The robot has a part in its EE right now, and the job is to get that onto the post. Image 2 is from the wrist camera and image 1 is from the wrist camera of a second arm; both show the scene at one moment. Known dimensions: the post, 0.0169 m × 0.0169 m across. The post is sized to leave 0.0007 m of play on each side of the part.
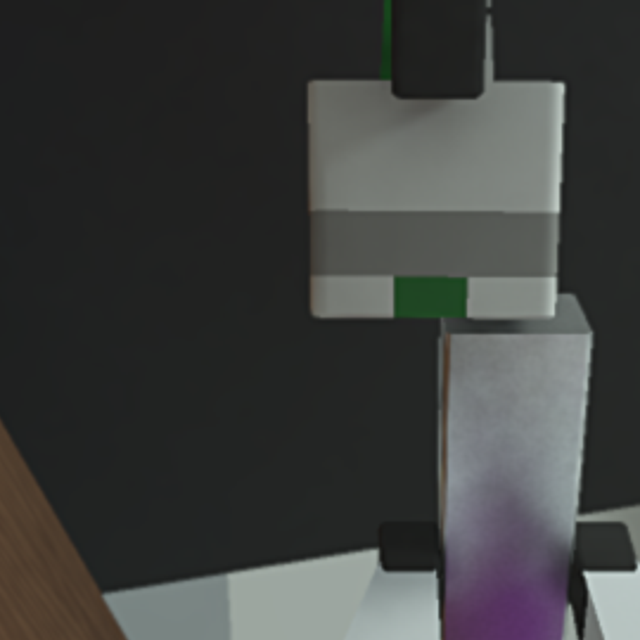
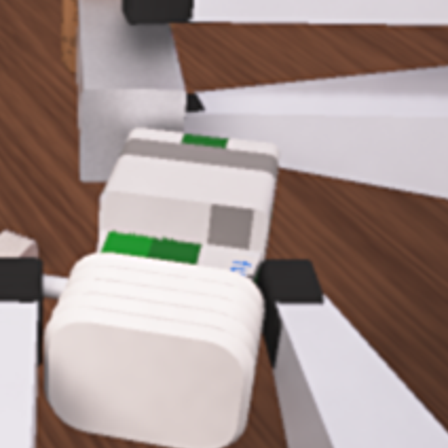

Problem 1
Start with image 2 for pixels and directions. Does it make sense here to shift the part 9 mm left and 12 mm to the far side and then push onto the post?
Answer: No. That move goes the wrong way. Swing the part's tail end 14° right and 4° to the far side, pivoting on its leading end. Move the part 9 mm left and 12 mm to the near side. Then push it straight on.
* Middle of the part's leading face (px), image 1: (430, 314)
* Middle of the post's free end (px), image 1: (512, 313)
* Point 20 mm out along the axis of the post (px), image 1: (521, 136)
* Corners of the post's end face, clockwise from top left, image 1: (440, 294), (573, 294), (593, 333), (445, 333)
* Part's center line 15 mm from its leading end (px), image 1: (431, 170)
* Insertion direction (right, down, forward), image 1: [0.00, 0.88, 0.48]
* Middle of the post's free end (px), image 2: (131, 137)
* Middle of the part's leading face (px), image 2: (198, 201)
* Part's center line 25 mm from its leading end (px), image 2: (174, 282)
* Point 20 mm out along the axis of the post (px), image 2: (138, 197)
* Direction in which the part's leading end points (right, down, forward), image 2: [0.26, -0.55, 0.79]
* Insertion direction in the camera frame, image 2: [0.01, -0.58, 0.82]
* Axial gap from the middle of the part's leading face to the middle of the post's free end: 3 mm
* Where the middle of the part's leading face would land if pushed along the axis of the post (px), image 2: (196, 192)
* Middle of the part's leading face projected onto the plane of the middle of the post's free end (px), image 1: (429, 342)
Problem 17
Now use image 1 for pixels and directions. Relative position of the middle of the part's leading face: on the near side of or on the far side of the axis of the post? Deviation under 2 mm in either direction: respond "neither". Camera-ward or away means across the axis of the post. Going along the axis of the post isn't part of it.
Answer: Near side
